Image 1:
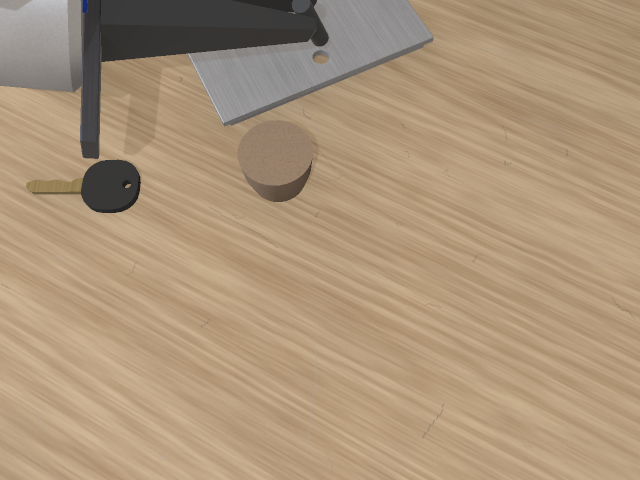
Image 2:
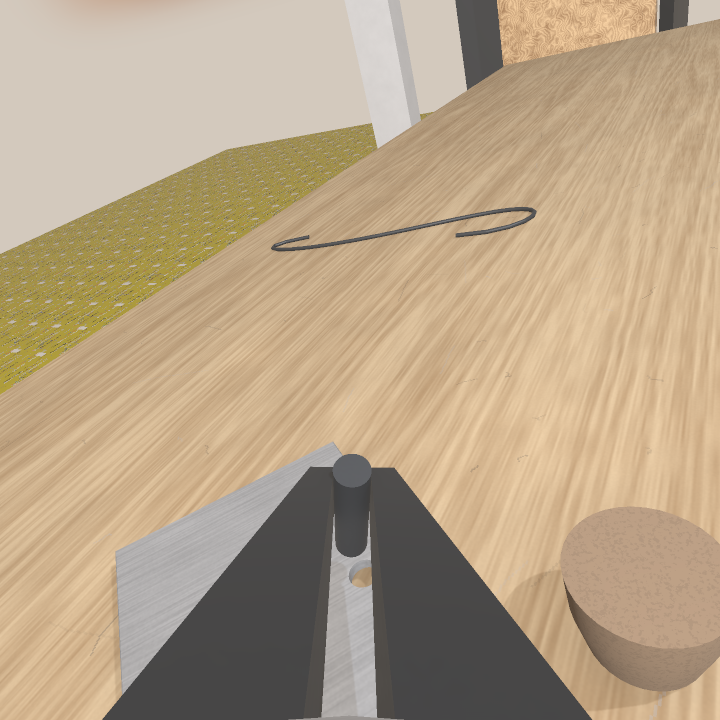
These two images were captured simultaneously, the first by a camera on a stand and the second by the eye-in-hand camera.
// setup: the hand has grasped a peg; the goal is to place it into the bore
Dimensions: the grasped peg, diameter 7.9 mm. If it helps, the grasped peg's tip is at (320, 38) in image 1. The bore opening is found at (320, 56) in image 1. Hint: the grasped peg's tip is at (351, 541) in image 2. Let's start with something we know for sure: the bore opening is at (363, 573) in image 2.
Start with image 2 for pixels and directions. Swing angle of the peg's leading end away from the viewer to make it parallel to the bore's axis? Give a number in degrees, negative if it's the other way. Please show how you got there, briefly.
Leading end at (351, 541)
30 mm back along its center line: (352, 476)
If it were straight, that would be at (316, 452)
The difference has a component of 29.2 px toward the viewer
At about 3.12 px/mm, that's 29.2 / 3.12 = 9.4 mm
Its top leans asin(9.4 / 30) = 18° that way, so its leading end points away from the viewer
=> -18
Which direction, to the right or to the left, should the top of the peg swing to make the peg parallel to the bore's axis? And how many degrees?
10° left
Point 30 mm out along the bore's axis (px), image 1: (320, 10)
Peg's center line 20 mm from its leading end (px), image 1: (308, 17)
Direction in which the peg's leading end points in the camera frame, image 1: [0.25, 0.13, 0.96]
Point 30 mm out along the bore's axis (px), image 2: (332, 492)
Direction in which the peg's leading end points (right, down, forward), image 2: [-0.02, 0.69, 0.72]
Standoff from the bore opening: 12.8 mm
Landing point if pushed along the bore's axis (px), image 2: (363, 573)
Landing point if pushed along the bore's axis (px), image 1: (320, 56)
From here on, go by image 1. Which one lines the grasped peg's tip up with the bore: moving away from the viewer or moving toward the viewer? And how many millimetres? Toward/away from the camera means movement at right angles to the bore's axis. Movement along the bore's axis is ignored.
0.0 mm
